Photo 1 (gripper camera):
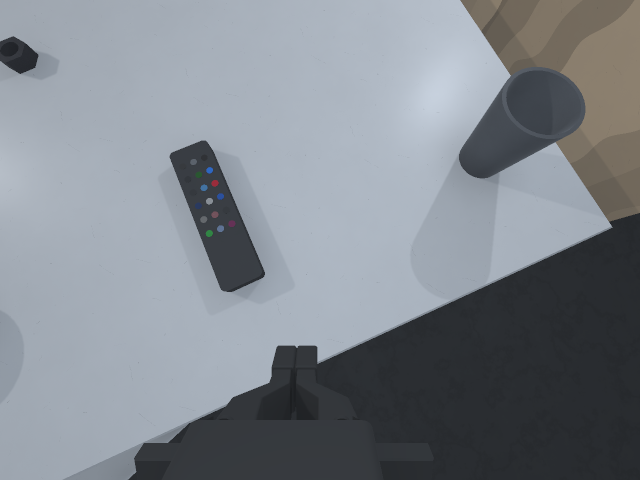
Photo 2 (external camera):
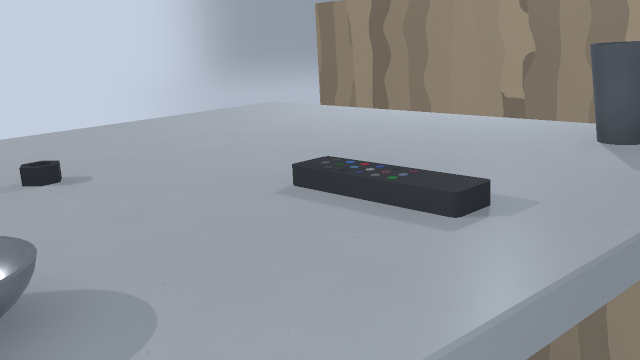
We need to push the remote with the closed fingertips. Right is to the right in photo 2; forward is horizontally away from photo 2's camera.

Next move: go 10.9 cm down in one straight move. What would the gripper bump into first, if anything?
Nothing
